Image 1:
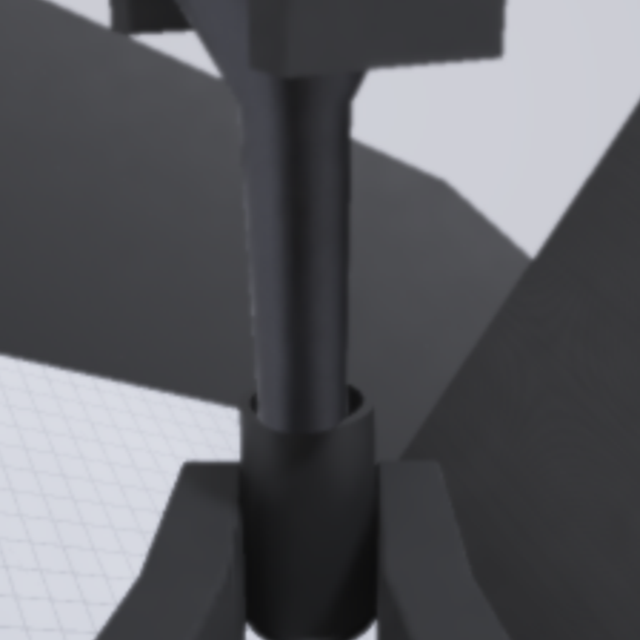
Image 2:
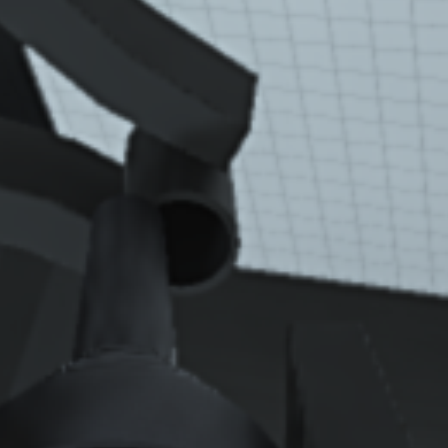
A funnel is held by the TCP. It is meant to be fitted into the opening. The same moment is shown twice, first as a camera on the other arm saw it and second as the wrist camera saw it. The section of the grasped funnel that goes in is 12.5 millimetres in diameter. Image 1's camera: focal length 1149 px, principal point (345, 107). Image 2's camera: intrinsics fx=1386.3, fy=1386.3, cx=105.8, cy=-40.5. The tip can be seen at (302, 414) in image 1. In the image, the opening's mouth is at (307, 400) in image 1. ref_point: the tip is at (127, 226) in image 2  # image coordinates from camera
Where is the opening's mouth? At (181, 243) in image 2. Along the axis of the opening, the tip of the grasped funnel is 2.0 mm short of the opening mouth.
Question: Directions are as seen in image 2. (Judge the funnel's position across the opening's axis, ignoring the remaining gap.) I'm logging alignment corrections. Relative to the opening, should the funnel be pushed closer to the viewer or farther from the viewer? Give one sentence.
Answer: It should be pushed farther from the viewer.
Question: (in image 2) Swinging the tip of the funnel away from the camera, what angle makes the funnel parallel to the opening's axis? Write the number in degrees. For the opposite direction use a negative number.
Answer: 0
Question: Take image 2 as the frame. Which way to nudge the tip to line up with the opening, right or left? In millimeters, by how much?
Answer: Right, 7 mm
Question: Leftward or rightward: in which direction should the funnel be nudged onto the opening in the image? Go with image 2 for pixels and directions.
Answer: Rightward
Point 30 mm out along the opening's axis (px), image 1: (301, 157)
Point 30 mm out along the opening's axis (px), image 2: (187, 375)
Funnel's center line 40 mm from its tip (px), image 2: (122, 412)
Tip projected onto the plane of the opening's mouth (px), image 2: (127, 218)
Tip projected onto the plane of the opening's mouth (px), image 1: (303, 431)
